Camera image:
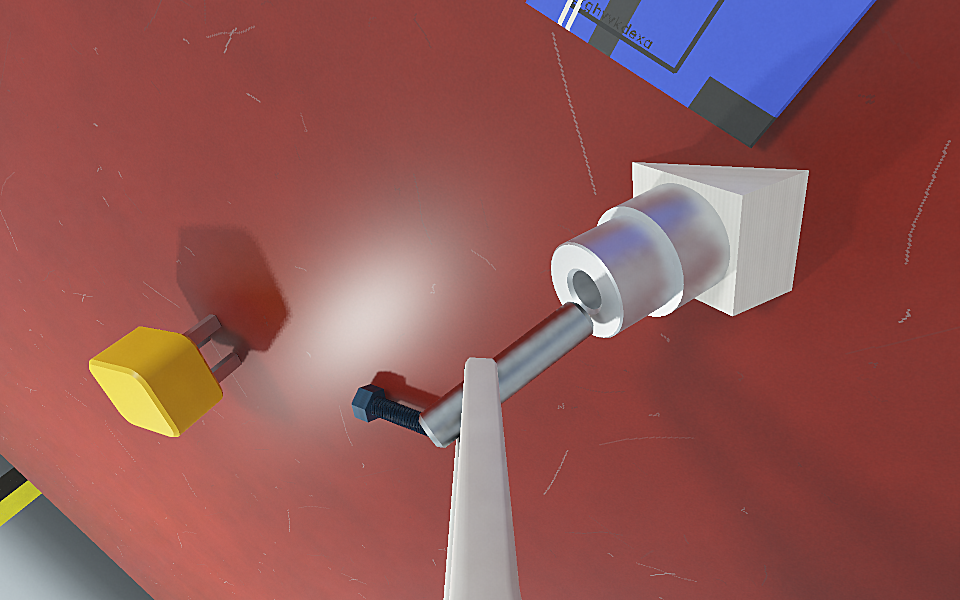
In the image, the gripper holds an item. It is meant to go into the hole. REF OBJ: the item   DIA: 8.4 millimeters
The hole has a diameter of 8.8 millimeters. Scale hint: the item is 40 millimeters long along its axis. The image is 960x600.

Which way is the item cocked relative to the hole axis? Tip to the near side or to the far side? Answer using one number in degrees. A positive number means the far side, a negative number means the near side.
-17
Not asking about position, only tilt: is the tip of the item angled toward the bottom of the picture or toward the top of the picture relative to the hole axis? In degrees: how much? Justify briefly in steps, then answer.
Tip at (583, 314)
30 mm back along its center line: (467, 404)
If it were straight, that would be at (462, 383)
The difference has a component of 21.2 px toward the bottom of the picture
At about 5.22 px/mm, that's 21.2 / 5.22 = 4.1 mm
Its rear end leans asin(4.1 / 30) = 8° that way, so its tip points toward the top of the picture
Answer: Up, 8°
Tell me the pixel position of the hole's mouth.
(583, 291)
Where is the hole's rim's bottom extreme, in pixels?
(594, 310)
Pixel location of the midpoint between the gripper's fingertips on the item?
(476, 381)
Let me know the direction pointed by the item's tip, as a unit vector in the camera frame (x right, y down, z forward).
[0.80, -0.59, 0.13]
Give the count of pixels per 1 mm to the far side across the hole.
2.6
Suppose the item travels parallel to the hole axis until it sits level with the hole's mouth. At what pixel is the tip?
(592, 309)
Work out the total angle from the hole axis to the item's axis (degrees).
18°
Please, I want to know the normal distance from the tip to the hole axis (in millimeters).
4.1 mm
